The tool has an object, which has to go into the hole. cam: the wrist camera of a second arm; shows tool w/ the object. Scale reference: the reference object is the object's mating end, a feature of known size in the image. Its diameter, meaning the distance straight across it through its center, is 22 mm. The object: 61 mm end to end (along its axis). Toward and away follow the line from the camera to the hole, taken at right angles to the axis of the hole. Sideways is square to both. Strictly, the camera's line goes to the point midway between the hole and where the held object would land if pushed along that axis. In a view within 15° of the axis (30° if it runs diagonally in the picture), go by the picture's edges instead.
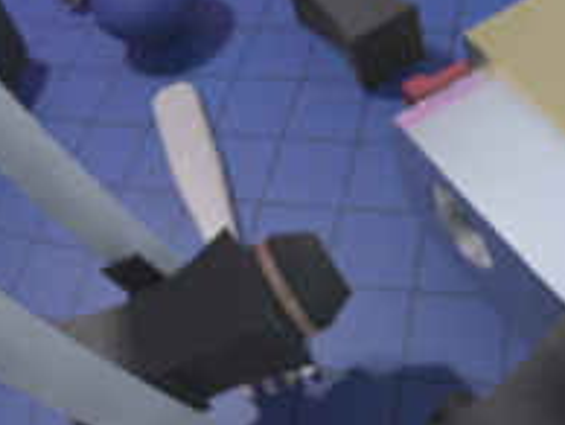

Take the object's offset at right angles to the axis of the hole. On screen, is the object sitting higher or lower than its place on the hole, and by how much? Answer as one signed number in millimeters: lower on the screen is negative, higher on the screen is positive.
+7.2 mm
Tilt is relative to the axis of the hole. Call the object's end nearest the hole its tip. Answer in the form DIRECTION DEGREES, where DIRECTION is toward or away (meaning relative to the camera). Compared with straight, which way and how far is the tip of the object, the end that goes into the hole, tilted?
toward 6
